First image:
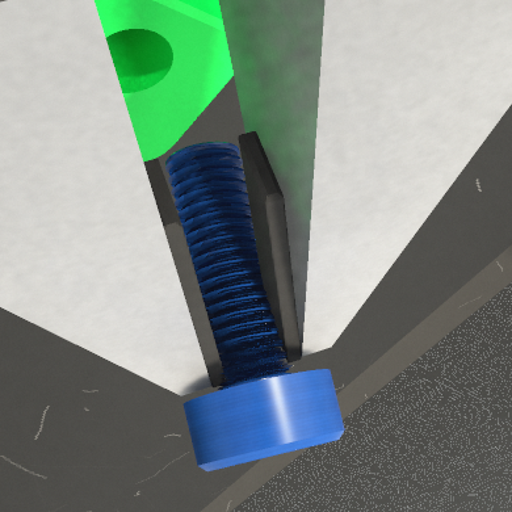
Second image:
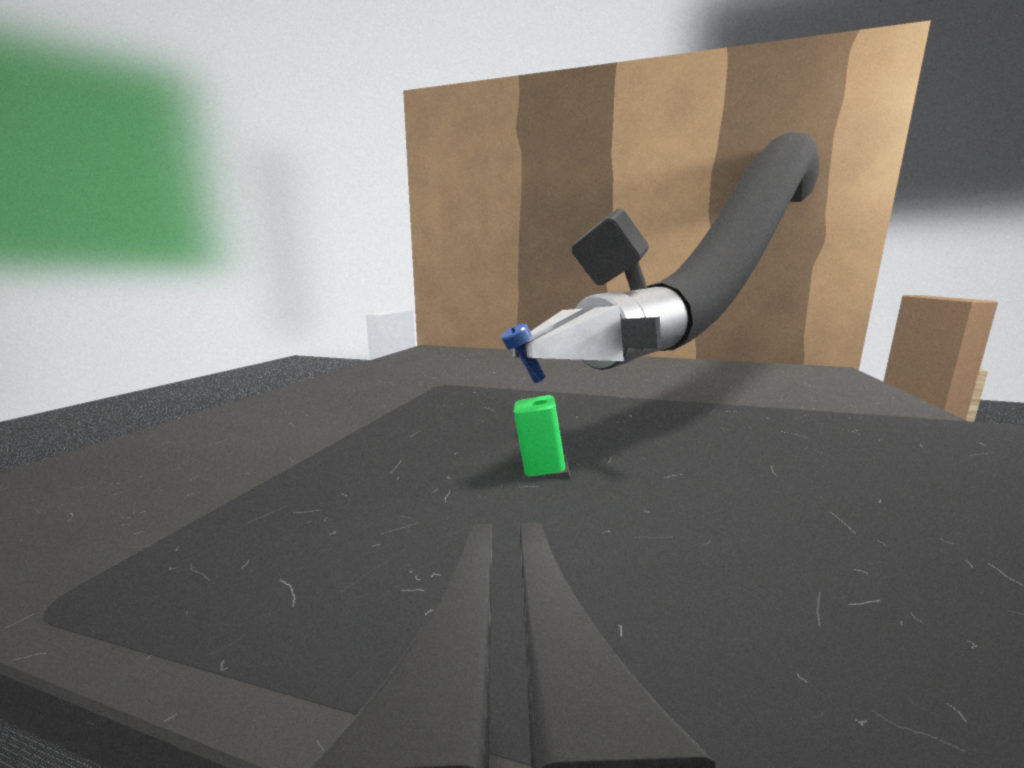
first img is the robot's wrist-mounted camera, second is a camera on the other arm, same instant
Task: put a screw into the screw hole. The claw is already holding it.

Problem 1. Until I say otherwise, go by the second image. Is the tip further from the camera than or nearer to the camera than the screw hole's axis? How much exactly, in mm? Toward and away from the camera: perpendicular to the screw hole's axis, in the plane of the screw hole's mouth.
4 mm nearer
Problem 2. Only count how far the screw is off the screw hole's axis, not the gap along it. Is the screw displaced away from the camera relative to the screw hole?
No
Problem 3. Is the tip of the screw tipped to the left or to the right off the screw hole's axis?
Right
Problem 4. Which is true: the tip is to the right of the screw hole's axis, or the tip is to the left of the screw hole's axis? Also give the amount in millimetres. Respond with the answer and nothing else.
3 mm right
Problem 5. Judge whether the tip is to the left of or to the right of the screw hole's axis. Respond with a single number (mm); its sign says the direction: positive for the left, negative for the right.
-3
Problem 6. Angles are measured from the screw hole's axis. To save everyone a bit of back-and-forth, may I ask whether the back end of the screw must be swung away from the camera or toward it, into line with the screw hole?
Away
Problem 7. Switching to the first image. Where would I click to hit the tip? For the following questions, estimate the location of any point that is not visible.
(202, 155)
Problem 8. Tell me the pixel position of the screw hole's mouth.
(131, 62)
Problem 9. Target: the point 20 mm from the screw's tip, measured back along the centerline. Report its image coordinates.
(238, 305)
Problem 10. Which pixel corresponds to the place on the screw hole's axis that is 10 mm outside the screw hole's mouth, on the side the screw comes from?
(152, 119)
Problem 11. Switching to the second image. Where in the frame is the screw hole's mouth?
(539, 402)
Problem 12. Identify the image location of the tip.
(539, 379)
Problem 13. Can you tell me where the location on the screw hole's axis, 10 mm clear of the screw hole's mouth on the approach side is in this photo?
(537, 388)
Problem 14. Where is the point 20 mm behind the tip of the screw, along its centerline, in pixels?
(526, 355)
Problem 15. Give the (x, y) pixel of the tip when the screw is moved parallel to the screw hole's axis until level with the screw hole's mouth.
(543, 403)
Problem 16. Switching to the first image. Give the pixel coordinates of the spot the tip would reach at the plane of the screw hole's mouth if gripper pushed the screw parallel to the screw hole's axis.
(165, 56)
